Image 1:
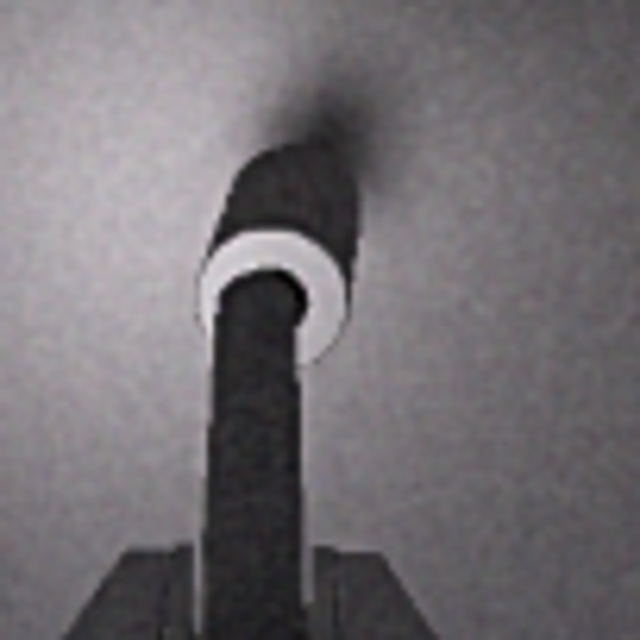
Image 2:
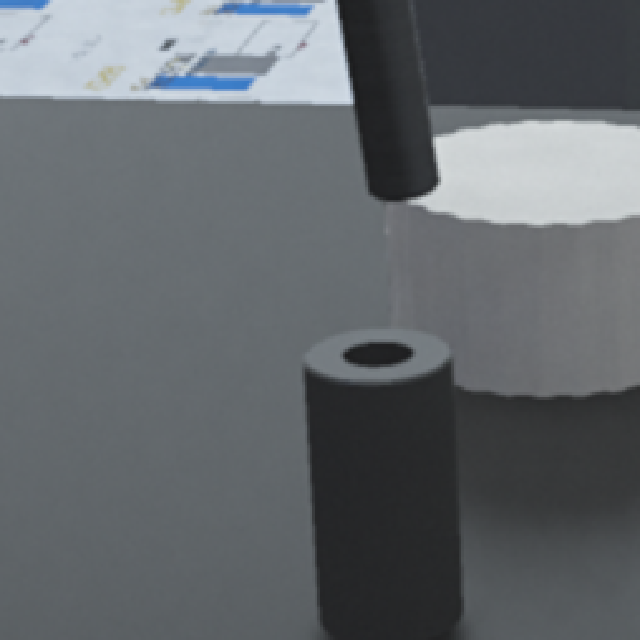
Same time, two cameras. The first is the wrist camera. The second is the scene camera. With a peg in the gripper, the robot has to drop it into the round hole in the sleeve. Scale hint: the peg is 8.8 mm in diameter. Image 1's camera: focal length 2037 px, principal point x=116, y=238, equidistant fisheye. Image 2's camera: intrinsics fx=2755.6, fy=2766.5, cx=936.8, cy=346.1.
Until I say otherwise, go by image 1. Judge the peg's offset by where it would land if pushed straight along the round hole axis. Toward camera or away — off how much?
8.0 mm toward the camera.

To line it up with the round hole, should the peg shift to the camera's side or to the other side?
the other side

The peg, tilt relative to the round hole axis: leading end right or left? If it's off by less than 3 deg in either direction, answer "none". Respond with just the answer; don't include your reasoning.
Left

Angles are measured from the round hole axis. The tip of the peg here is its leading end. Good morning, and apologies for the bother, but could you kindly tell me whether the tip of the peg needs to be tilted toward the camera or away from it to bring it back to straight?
Away

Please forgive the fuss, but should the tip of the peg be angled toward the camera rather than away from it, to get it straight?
No

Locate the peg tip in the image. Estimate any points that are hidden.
x=256, y=305

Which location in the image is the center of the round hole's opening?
x=271, y=301

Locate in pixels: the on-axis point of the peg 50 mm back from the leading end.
x=252, y=547

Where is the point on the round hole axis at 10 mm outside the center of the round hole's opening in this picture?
x=264, y=331

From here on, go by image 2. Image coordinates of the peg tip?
x=405, y=192

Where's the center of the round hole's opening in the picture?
x=378, y=354

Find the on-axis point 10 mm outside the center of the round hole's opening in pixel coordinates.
x=374, y=279

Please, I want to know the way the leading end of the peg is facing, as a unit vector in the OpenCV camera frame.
[0.09, 0.92, 0.37]

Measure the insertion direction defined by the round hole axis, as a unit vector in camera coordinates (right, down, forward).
[-0.03, 0.93, 0.37]

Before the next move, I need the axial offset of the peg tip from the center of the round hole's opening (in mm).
23.6 mm

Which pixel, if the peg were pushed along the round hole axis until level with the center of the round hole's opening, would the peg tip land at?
x=413, y=373

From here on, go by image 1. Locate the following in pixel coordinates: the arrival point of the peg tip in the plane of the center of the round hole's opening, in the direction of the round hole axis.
x=274, y=236
